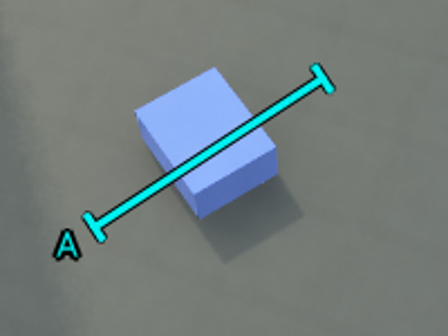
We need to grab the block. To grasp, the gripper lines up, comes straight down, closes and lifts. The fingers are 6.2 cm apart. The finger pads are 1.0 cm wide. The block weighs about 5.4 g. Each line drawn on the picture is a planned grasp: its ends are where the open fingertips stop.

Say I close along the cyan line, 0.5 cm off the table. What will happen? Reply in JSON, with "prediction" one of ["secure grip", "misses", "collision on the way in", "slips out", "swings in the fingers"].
{"prediction": "secure grip"}
